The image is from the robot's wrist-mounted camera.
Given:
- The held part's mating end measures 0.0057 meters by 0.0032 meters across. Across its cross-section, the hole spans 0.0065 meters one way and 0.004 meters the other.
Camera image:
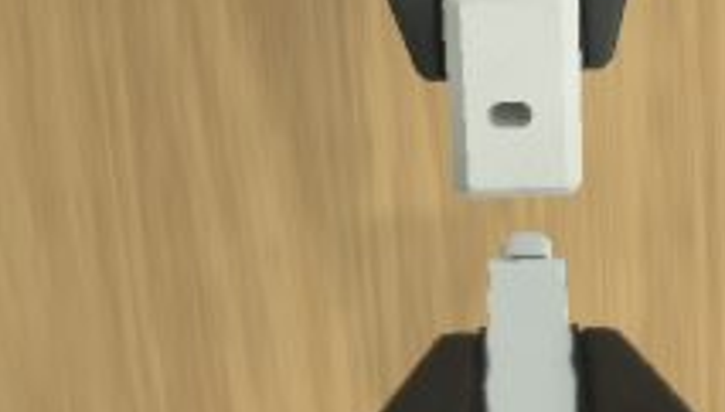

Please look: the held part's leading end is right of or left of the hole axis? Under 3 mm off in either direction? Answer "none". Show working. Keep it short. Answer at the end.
Tip at (525, 238), hole at (510, 115)
Gap along the axis ≈ 48.4 mm
Pushed straight in, it lands at (520, 100)
Its miss has a component of 10.7 px right
Scale that way ≈ 6.91 px/mm
Offset = 10.7 / 6.91 = 1.5 mm
Answer: none

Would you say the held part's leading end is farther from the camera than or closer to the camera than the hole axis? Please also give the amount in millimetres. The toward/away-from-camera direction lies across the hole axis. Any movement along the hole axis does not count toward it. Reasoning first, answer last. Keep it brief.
Tip at (525, 238), hole at (510, 115)
Gap along the axis ≈ 48.4 mm
Pushed straight in, it lands at (520, 100)
Its miss has a component of 14.3 px closer to the camera
Scale that way ≈ 6.53 px/mm
Offset = 14.3 / 6.53 = 2.2 mm
Answer: Closer, 2.2 mm

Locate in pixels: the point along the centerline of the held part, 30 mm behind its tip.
(530, 365)

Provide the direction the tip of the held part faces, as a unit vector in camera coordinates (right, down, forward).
[0.01, -0.32, 0.95]

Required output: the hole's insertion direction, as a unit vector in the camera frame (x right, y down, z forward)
[0.01, -0.32, 0.95]

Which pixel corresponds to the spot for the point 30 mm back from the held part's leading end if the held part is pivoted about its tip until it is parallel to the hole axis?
(530, 365)

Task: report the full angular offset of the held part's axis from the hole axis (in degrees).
0 deg
